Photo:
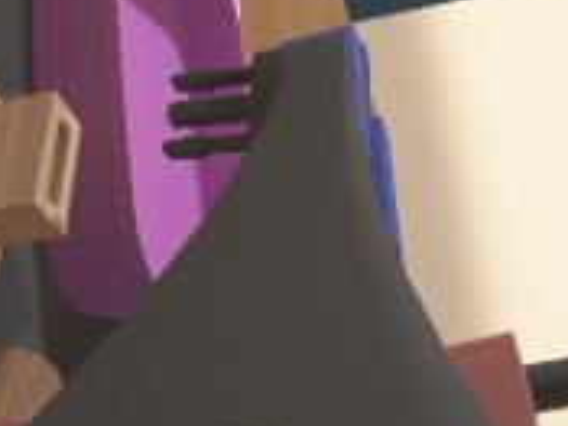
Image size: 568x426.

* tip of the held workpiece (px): (170, 116)
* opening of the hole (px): (59, 161)
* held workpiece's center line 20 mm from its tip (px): (266, 105)
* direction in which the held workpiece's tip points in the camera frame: [-0.98, 0.12, 0.17]
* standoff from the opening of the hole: 24.6 mm
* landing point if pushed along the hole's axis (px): (62, 137)
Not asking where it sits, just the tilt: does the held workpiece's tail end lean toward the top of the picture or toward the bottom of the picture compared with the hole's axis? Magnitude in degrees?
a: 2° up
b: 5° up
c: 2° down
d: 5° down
d
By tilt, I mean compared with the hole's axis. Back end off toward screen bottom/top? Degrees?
Toward screen bottom, 5°
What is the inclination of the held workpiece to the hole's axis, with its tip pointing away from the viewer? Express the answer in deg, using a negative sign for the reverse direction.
2
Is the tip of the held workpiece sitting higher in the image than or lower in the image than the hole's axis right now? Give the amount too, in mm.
4.7 mm higher
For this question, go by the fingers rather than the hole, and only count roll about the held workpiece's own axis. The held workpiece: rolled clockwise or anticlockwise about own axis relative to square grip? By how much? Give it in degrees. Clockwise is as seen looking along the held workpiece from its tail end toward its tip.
27° anticlockwise
